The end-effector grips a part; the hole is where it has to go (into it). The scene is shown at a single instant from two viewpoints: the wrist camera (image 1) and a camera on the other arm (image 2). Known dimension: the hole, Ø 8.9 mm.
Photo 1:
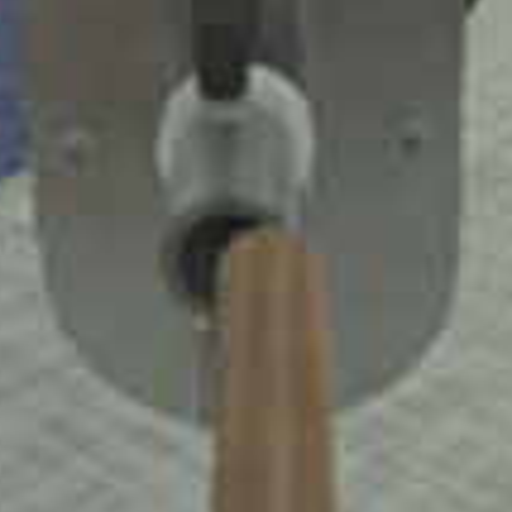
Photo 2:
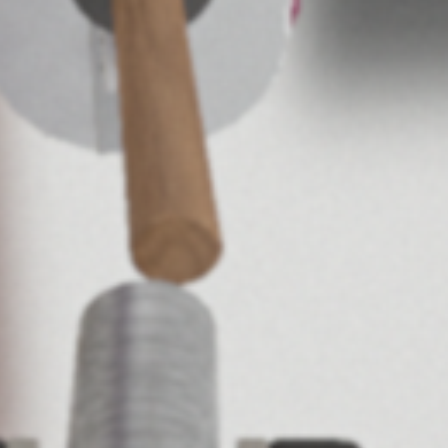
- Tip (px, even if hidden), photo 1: (270, 269)
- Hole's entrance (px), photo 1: (229, 261)
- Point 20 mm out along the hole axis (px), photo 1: (222, 380)
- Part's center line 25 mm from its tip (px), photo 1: (273, 459)
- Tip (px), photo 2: (176, 252)
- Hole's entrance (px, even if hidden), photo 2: (147, 334)
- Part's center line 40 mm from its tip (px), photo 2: (150, 32)
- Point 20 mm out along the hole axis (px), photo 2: (152, 196)
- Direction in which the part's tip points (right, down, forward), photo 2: [0.05, 0.61, -0.79]
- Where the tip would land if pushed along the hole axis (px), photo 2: (176, 302)
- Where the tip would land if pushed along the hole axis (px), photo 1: (270, 234)
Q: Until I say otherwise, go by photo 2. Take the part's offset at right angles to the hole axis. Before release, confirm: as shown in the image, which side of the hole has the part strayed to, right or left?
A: Right
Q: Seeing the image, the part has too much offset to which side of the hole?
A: The right
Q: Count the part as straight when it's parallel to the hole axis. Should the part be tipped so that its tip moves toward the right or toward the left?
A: Its tip should move toward the left.
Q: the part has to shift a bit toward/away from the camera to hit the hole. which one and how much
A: away, 4 mm
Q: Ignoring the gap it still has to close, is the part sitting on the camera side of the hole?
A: Yes
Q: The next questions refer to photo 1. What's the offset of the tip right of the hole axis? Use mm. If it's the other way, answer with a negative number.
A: 3
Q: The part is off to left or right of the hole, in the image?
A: Right
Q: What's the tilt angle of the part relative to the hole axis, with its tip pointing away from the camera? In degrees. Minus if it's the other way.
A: -4
